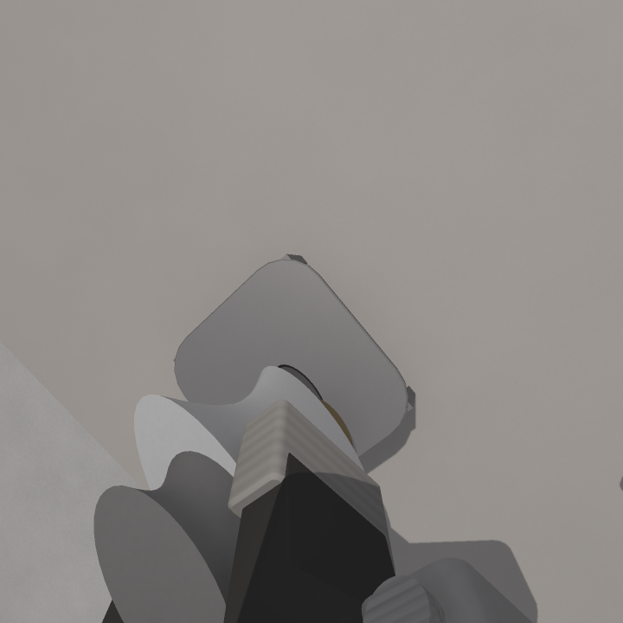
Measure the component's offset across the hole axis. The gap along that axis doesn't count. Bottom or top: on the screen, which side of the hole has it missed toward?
bottom

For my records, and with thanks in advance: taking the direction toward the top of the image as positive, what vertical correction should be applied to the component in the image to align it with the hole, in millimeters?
+6.7 mm

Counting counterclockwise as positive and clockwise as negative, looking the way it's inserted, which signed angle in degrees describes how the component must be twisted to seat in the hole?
2°

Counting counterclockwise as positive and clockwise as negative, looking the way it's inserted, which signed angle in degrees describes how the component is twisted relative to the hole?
-2°

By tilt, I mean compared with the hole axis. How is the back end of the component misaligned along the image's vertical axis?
Tilted up

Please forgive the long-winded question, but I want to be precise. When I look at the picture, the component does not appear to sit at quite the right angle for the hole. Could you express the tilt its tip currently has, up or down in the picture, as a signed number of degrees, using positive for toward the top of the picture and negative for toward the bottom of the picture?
-7°

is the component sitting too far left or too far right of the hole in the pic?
too far right

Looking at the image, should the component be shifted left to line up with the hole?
Yes

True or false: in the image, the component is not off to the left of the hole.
True
